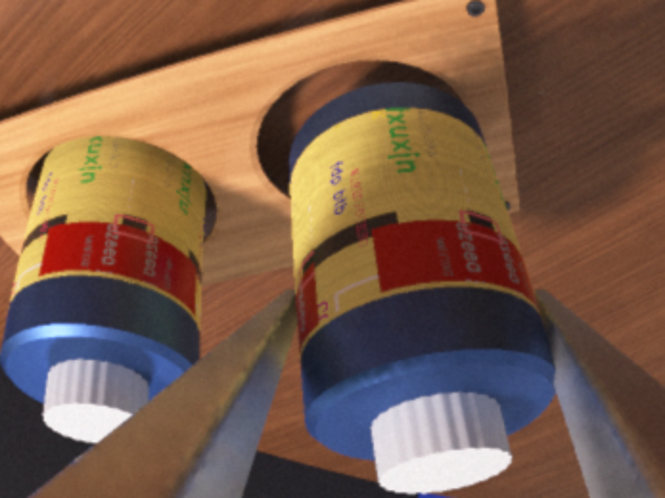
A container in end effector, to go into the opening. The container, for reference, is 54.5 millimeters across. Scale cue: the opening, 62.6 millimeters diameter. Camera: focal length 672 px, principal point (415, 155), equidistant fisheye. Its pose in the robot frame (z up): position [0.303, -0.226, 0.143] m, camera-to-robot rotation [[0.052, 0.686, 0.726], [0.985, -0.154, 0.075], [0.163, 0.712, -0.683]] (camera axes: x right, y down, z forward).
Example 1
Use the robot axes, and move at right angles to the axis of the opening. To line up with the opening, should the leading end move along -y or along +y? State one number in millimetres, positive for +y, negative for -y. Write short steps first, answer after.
Move right ≈ -5.8 mm, along [-0.02, 1.00, 0.00]
Move to the far side ≈ 1.7 mm, along [1.00, 0.02, 0.00]
y: -5.8 × 1.0 + 1.7 × 0.02 = -5.8 mm
So: -5.8
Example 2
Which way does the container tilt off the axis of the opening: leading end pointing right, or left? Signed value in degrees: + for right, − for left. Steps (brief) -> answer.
Leading end at (386, 154)
50 mm back along its center line: (414, 304)
If it were straight, that would be at (415, 305)
The difference has a component of 1.4 px left
At about 4.28 px/mm, that's 1.4 / 4.28 = 0.3 mm
Its back end leans asin(0.3 / 50) = 0° that way
So: 0
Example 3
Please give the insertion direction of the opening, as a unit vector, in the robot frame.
[0.00, 0.00, -1.00]
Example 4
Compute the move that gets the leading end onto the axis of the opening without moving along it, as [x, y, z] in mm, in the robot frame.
[1.9, -5.8, 0.0]
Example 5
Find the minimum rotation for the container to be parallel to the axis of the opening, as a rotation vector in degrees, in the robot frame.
[0, 1, 0]
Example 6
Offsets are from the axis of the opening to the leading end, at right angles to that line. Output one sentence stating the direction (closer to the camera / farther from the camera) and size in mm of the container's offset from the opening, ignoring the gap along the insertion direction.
The container is 1.7 mm closer to the camera.
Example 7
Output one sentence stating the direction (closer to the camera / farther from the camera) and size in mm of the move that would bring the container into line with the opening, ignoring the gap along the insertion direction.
Move it 1.7 mm farther from the camera.
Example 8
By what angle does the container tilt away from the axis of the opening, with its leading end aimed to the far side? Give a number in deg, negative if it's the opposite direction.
+1
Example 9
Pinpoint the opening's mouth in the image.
(365, 148)
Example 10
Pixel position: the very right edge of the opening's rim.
(470, 130)
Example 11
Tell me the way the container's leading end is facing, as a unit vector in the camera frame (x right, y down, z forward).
[-0.16, -0.70, 0.70]
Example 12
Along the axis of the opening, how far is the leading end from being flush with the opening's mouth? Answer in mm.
5.4 mm
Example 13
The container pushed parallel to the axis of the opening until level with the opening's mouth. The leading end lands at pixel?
(384, 140)
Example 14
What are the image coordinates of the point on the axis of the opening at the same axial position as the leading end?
(367, 161)
